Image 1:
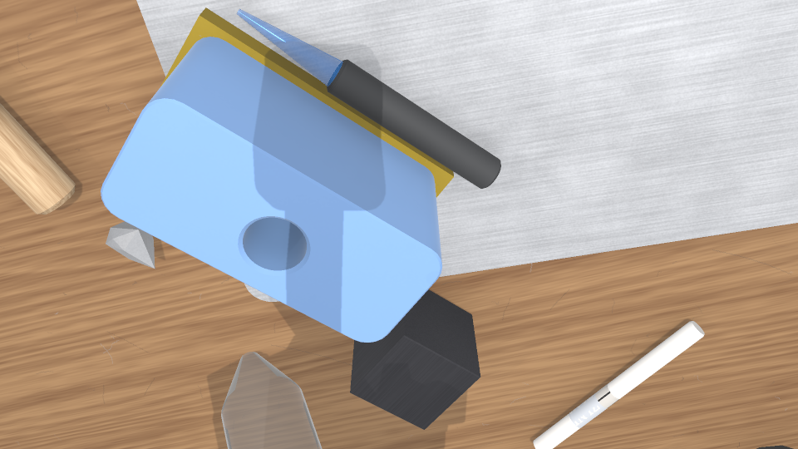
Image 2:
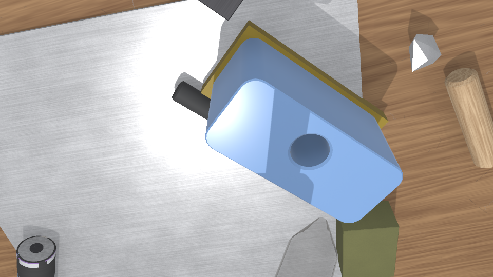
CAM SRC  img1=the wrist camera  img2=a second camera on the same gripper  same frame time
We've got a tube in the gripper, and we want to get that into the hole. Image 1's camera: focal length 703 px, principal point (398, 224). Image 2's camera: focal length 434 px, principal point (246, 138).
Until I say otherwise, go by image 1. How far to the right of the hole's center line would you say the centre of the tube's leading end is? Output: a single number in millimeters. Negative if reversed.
+1.4
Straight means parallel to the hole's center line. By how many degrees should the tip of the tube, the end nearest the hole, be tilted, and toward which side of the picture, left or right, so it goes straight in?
19.5° to the right
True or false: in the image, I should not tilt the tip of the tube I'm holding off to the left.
True
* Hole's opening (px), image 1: (274, 246)
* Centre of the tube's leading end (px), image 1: (249, 359)
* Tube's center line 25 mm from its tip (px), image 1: (271, 435)
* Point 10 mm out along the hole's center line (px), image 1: (269, 266)
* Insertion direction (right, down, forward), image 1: [0.00, -0.53, 0.85]
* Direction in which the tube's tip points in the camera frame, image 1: [-0.35, -0.50, 0.79]
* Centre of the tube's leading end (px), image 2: (322, 221)
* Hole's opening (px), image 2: (310, 152)
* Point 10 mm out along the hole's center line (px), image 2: (312, 164)
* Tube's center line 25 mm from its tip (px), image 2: (306, 269)
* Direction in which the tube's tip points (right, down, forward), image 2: [0.35, -0.50, 0.80]
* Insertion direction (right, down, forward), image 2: [0.00, -0.53, 0.85]
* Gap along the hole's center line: 48.6 mm
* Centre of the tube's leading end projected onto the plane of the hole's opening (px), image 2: (307, 152)
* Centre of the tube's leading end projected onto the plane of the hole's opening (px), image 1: (279, 246)
